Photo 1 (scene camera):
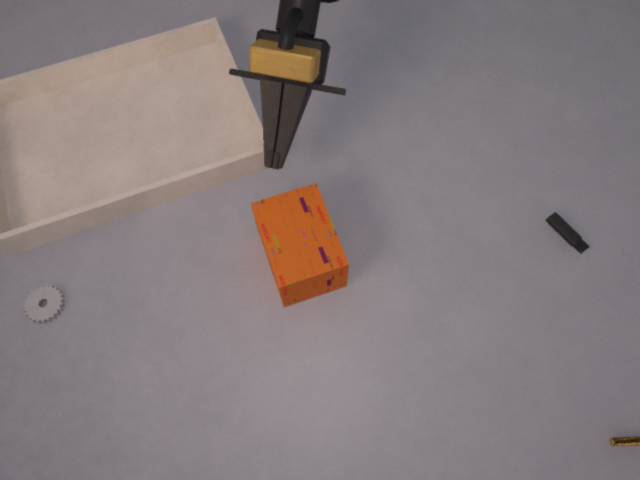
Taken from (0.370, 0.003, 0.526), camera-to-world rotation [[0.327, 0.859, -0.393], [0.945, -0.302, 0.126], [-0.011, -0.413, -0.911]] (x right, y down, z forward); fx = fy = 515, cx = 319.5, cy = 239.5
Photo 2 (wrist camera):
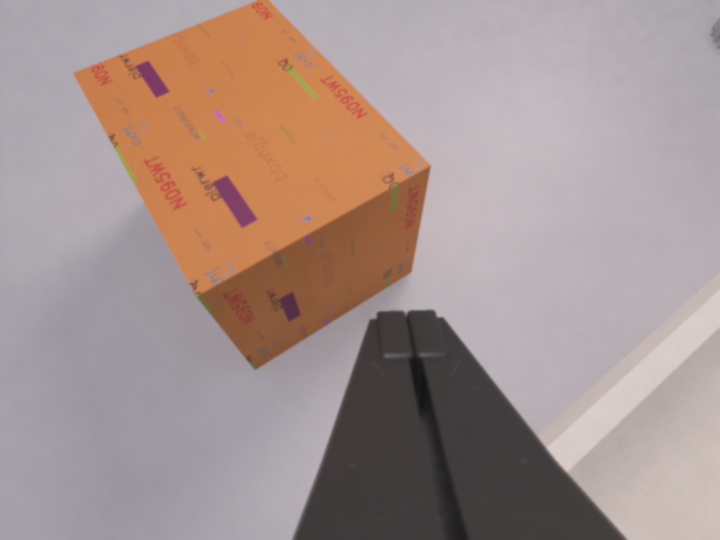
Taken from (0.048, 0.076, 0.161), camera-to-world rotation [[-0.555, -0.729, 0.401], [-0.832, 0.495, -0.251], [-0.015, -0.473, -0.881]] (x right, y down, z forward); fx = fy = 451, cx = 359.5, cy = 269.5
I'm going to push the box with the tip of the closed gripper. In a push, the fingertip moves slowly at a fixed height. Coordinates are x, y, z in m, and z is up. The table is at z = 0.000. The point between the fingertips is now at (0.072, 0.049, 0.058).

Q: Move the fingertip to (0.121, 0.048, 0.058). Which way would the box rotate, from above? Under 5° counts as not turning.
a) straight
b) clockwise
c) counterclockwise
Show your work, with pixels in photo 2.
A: The push goes from (405, 341) to (302, 203).
In photo 2, it goes mostly up.
The center of mass is at (260, 183). Projected to the push's height, it's at (242, 128).
The push's line passes through the center of mass.
Pushing up, through the center of mass, slides it with almost no turn.
Answer: a
